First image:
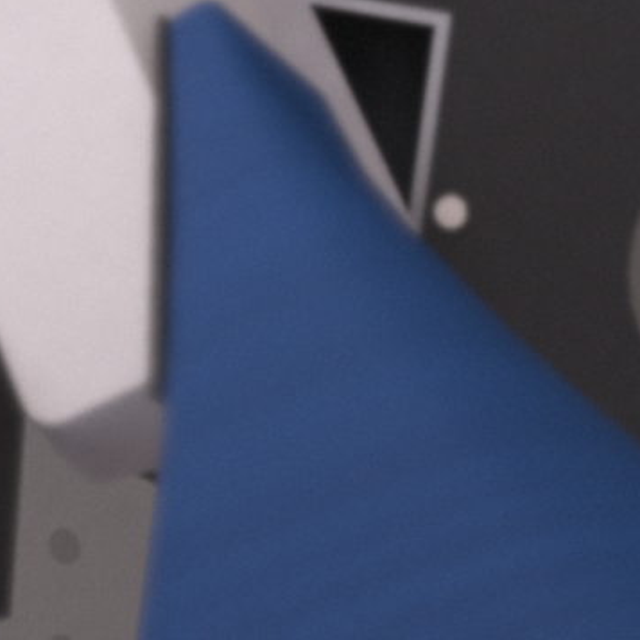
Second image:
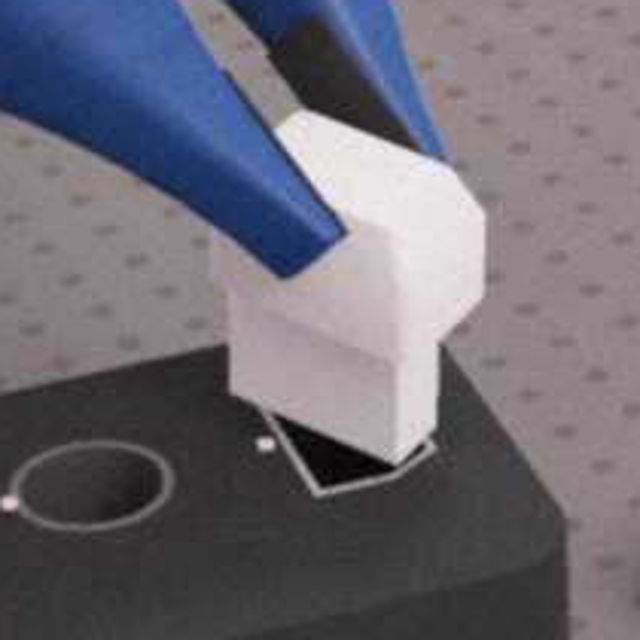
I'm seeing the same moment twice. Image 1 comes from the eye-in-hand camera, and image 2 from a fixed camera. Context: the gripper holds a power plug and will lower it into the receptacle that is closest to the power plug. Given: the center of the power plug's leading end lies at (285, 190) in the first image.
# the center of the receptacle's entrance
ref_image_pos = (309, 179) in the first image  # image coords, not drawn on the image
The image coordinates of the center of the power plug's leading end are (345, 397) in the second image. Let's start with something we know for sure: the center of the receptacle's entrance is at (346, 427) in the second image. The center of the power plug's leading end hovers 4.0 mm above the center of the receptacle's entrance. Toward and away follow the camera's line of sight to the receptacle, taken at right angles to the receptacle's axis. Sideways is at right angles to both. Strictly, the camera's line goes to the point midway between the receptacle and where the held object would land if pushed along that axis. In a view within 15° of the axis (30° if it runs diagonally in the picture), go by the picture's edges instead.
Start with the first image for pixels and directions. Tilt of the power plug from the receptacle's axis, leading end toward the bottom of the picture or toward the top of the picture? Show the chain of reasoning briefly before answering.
Leading end at (285, 190)
30 mm back along its center line: (92, 185)
If it were straight, that would be at (80, 273)
The difference has a component of 77.1 px toward the top of the picture
At about 18.9 px/mm, that's 77.1 / 18.9 = 4.1 mm
Its back end leans asin(4.1 / 30) = 8° that way, so its leading end points toward the bottom of the picture
Answer: down
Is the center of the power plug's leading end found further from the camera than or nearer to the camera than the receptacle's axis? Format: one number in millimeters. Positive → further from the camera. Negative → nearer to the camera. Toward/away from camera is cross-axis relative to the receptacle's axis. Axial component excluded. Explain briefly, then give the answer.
The first image: leading end at (285, 190), receptacle at (309, 179)
The second image: leading end at (345, 397), receptacle at (346, 427)
Let g be the gap along the axis, d the offset away from the first image's camera, and s the offset downward in the first image
s ≈ 0.1 mm
In the first image it looks 1.8 mm out along the axis: 0.38 g + 0.92 d = 1.8
In the second image it looks 3.5 mm out along the axis: 0.85 g + 0.4 d + 0.34 s = 3.5
Solving: g = 3.9 mm, d = 0.3 mm
Answer: 0.3
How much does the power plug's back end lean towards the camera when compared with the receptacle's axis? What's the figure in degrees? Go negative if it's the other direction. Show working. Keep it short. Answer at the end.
Leading end at (285, 190)
30 mm back along its center line: (92, 185)
If it were straight, that would be at (80, 273)
The difference has a component of 39.8 px nearer to the camera
At about 16.42 px/mm, that's 39.8 / 16.42 = 2.4 mm
Its back end leans asin(2.4 / 30) = 5° that way, so its leading end points further from the camera
Answer: 5
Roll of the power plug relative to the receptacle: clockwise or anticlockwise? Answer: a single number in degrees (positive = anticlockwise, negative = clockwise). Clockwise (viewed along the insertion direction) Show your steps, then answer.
Across its leading end, its midline runs from (214, 34) to (360, 356)
Matched to the receptacle, that would run from (318, 17) to (252, 365)
So it's rolled about 37° anticlockwise
Answer: 37
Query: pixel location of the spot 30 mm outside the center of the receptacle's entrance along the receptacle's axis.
(117, 257)
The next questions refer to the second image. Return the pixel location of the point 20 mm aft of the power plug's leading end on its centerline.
(346, 265)
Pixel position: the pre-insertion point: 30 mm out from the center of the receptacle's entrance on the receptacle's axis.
(333, 206)
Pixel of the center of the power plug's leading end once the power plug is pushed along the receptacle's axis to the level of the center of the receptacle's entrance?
(347, 425)
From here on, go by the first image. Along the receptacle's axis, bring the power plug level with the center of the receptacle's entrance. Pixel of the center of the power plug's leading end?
(306, 182)
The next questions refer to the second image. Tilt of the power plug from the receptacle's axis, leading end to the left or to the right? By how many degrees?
3° left
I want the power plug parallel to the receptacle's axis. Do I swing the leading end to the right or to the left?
right
